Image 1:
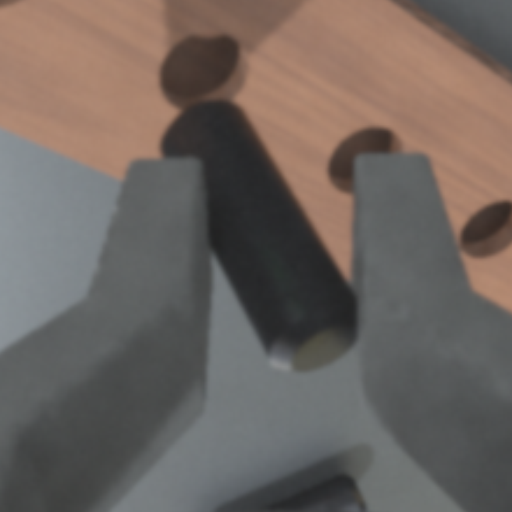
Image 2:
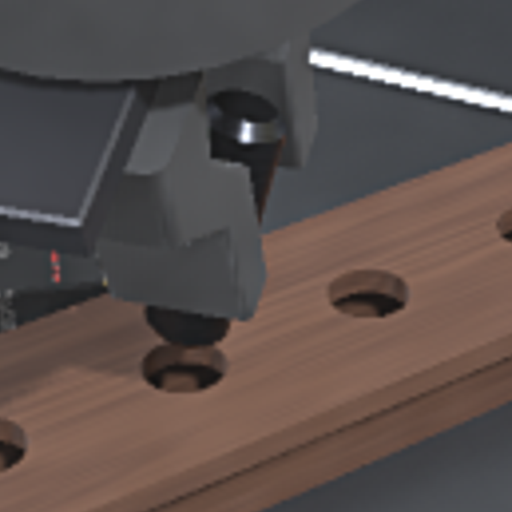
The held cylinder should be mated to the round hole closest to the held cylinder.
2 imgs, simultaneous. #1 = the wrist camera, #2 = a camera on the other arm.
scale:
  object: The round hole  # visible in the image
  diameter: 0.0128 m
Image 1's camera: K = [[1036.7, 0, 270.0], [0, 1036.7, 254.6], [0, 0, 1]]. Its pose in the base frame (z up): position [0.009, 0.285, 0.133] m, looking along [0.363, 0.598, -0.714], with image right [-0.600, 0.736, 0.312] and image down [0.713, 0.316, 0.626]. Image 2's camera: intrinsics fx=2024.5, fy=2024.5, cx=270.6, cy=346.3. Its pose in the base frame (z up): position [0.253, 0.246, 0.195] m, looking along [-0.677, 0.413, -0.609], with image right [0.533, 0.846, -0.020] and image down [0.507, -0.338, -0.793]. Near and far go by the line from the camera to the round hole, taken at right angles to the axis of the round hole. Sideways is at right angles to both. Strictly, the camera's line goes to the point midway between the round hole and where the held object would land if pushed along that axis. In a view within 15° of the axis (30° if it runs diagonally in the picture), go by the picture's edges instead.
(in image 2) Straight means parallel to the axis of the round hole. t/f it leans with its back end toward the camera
false

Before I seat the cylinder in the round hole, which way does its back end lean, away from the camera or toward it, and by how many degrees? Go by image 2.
Away from the camera, by 2 degrees.

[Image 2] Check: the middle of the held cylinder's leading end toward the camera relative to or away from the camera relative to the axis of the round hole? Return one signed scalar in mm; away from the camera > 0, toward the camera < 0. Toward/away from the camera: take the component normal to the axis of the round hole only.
-3.8

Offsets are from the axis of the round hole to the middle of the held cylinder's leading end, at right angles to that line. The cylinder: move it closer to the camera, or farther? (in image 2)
Farther

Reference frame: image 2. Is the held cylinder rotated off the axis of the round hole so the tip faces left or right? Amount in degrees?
left, 16°

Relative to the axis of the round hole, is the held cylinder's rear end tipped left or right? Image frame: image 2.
right
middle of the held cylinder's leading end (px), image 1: (198, 125)
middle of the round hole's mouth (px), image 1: (204, 73)
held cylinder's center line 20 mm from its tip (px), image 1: (263, 239)
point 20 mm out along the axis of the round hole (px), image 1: (247, 155)
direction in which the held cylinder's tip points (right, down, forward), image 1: [-0.43, -0.75, 0.50]
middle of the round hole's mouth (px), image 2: (184, 366)
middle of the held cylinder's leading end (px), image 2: (183, 330)
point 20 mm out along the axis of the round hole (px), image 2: (177, 253)
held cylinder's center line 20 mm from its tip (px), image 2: (216, 212)
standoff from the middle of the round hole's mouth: 9.4 mm
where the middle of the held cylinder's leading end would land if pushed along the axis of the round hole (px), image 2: (186, 382)
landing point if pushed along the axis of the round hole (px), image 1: (180, 88)

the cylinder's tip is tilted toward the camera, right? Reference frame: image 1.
yes

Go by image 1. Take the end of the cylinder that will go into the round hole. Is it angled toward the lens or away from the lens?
Toward the lens
